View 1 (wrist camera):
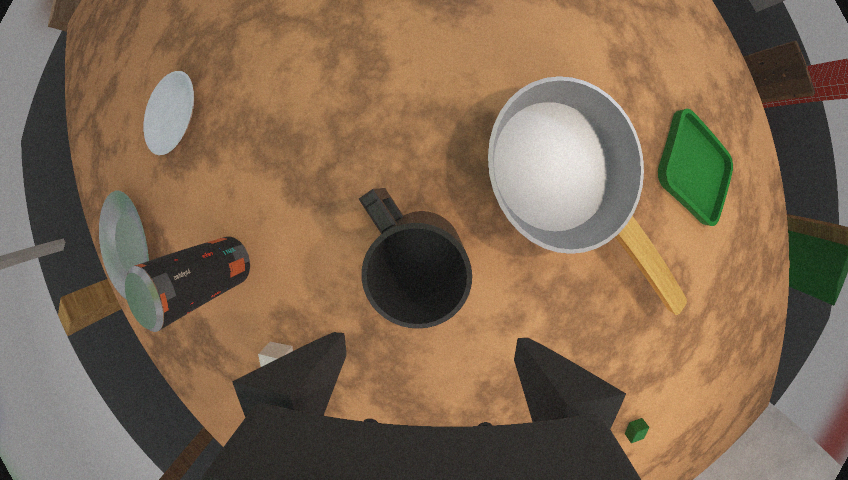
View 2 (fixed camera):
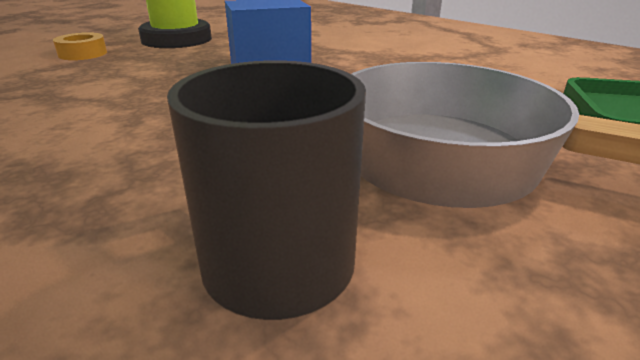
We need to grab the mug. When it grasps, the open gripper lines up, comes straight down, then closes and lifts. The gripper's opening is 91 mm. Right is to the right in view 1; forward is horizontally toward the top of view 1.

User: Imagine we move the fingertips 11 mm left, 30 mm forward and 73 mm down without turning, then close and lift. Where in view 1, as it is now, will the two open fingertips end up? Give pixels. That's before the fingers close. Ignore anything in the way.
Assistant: (356, 257) and (480, 260)

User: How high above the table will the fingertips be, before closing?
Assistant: 53 mm

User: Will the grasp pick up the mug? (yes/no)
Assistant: yes

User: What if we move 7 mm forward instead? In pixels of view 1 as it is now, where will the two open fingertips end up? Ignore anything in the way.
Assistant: (344, 332) and (517, 337)

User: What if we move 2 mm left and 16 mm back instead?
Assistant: (344, 367) and (507, 372)

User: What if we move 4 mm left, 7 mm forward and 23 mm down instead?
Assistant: (348, 315) and (501, 319)

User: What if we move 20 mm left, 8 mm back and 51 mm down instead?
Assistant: (339, 315) and (469, 321)
